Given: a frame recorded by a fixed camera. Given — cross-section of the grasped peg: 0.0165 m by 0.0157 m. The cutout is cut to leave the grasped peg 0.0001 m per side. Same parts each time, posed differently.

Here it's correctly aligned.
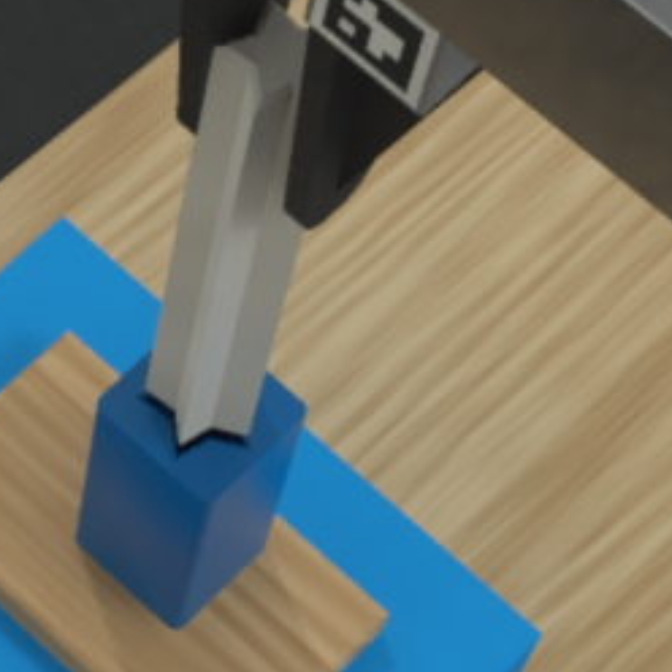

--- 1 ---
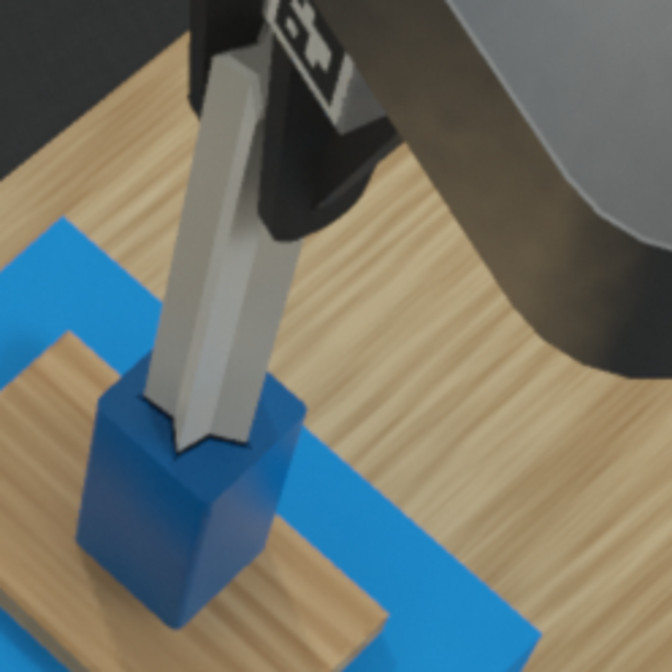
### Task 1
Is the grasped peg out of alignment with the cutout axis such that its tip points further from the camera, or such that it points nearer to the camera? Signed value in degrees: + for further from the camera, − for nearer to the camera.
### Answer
0
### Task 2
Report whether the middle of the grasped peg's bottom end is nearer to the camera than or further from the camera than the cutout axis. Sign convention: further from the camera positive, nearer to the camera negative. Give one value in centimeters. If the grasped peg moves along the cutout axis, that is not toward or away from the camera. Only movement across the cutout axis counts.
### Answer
0.0
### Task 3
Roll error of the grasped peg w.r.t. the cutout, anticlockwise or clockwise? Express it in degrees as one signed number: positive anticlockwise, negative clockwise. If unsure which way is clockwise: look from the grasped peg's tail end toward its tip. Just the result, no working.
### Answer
0
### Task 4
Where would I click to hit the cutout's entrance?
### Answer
(202, 406)
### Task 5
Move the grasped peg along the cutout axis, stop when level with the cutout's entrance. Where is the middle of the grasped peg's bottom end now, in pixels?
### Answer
(202, 406)

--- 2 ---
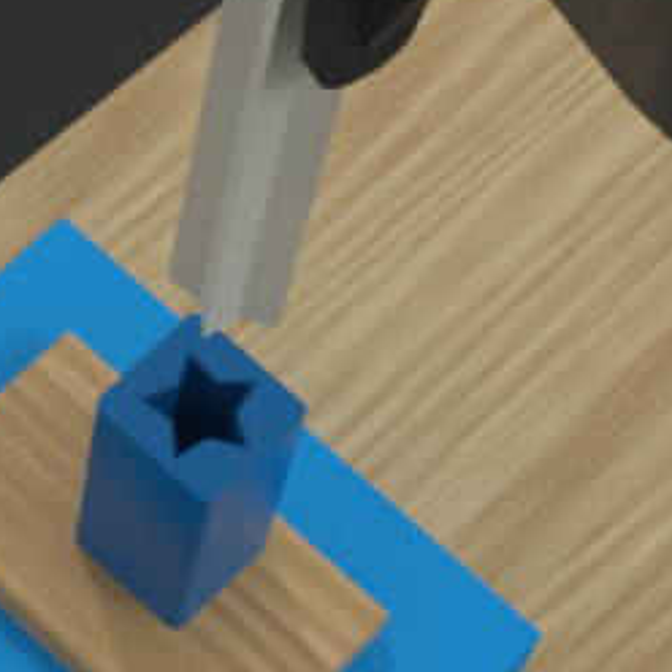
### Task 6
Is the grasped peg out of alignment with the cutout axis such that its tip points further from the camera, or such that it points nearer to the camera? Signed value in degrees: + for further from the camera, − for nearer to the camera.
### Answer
0
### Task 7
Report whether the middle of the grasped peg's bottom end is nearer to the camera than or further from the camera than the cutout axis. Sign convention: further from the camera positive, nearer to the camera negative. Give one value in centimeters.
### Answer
0.0
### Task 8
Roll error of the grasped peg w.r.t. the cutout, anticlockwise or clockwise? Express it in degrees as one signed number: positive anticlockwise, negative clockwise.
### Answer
0
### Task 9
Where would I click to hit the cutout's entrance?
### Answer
(202, 406)
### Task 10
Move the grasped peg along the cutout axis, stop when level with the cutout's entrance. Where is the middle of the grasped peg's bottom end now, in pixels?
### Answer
(202, 406)

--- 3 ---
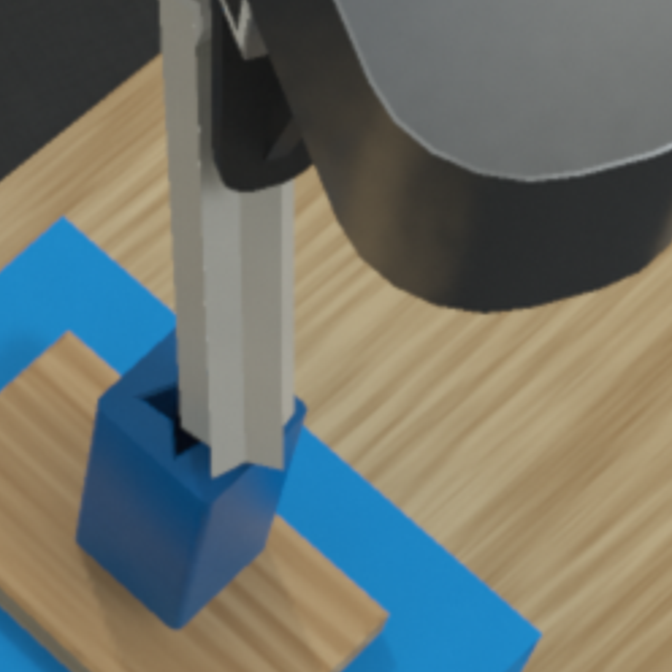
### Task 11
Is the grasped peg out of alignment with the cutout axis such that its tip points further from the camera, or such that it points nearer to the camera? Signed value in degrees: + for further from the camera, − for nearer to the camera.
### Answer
-8
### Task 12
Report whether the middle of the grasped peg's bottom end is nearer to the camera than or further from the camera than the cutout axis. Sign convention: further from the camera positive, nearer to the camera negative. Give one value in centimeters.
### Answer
-0.4
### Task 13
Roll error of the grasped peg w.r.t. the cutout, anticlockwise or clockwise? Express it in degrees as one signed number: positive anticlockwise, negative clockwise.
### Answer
-4
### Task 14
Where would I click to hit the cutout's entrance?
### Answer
(202, 406)
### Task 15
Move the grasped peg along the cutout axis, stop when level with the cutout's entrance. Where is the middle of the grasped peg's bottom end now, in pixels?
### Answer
(239, 441)

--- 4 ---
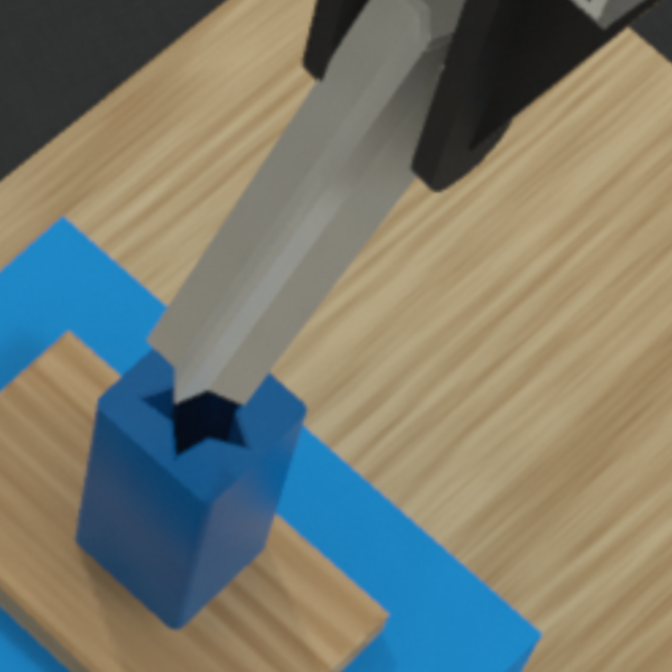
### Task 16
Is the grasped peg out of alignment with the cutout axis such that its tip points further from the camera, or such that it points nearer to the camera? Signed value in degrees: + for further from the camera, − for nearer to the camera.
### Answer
-3
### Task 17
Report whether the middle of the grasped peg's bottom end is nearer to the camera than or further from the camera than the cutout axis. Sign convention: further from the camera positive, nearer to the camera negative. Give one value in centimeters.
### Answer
-0.3
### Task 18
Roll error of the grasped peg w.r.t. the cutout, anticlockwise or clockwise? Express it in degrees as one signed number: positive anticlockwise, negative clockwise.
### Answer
-5
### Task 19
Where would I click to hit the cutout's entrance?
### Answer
(202, 406)
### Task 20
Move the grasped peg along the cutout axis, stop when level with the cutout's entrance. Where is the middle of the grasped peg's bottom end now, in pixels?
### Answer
(188, 420)

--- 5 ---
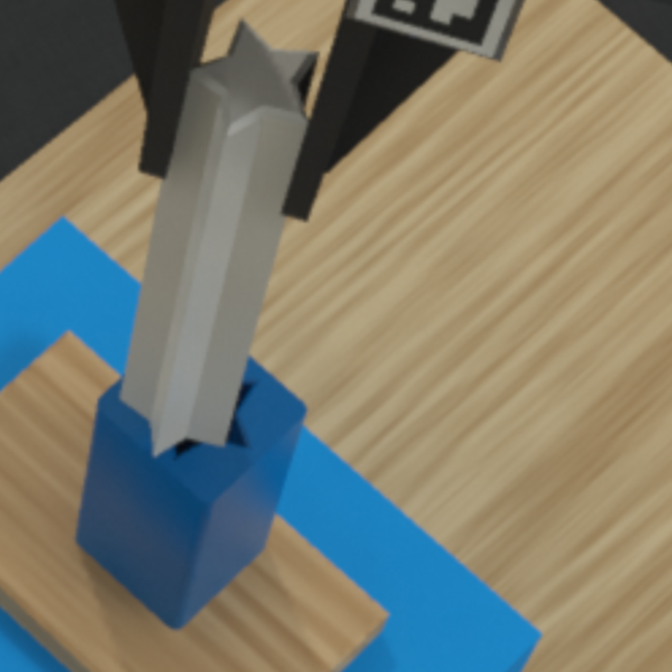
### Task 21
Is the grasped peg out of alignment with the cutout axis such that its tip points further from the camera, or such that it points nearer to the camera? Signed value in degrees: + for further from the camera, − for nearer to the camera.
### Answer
1
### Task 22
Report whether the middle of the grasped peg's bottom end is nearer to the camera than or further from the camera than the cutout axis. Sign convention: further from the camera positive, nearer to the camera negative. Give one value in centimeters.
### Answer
-0.5
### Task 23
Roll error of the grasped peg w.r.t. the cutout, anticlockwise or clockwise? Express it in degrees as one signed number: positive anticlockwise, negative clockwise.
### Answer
0
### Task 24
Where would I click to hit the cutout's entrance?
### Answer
(202, 406)
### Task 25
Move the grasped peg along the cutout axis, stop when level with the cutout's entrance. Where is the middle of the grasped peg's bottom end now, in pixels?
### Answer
(174, 428)

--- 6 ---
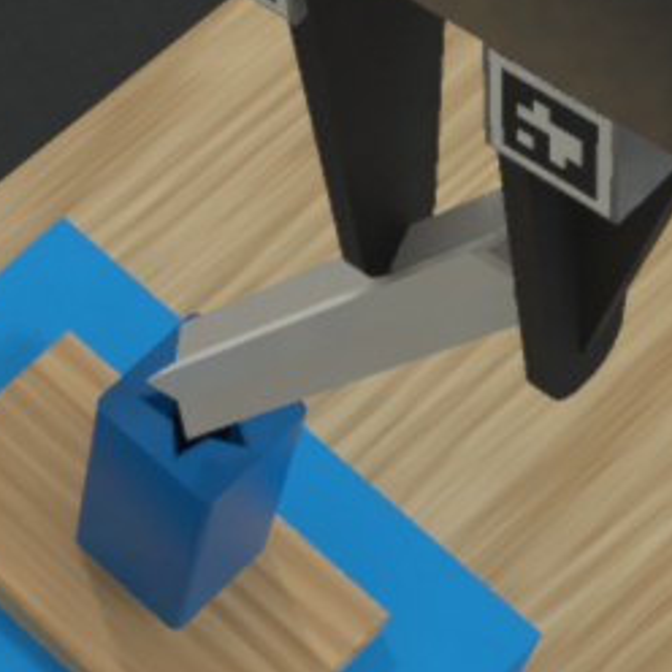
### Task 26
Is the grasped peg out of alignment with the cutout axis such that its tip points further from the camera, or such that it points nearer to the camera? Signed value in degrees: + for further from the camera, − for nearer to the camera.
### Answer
11
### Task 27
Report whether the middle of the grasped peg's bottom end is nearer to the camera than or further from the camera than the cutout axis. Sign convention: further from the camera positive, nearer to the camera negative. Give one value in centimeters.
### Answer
-0.3
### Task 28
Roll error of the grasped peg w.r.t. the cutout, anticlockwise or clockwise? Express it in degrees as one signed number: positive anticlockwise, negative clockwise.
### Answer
14
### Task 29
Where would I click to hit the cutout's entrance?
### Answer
(202, 406)
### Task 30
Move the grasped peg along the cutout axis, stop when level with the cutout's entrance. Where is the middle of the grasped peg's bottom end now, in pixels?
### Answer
(190, 421)

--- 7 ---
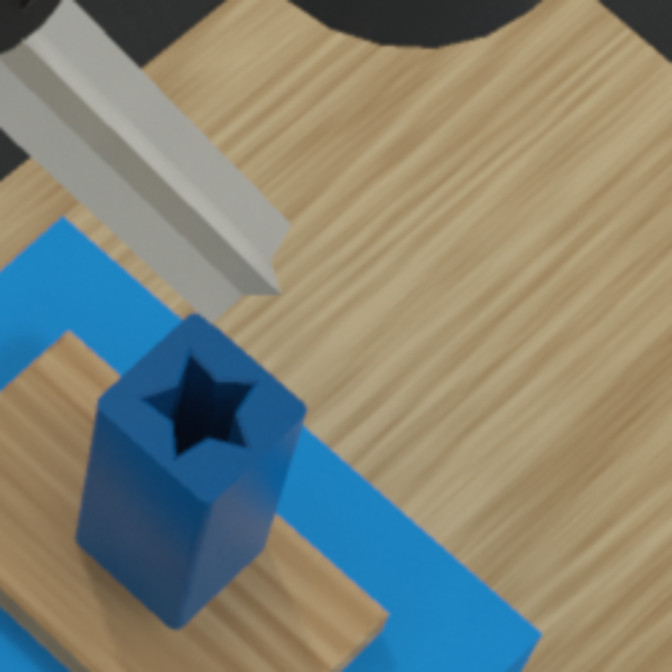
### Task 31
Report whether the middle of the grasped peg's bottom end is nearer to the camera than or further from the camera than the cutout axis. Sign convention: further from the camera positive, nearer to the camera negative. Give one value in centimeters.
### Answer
-0.6
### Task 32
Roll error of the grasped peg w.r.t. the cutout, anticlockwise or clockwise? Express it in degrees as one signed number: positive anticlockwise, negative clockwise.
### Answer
-1
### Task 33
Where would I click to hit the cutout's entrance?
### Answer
(202, 406)
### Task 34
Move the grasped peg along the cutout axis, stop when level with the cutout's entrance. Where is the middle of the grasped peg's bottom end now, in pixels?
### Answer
(198, 444)
